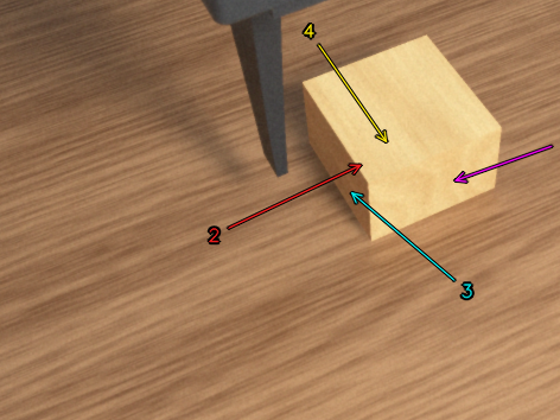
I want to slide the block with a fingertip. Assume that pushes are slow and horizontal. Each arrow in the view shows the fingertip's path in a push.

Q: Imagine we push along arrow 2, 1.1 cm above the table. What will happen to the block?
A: It slides along with almost no turn.
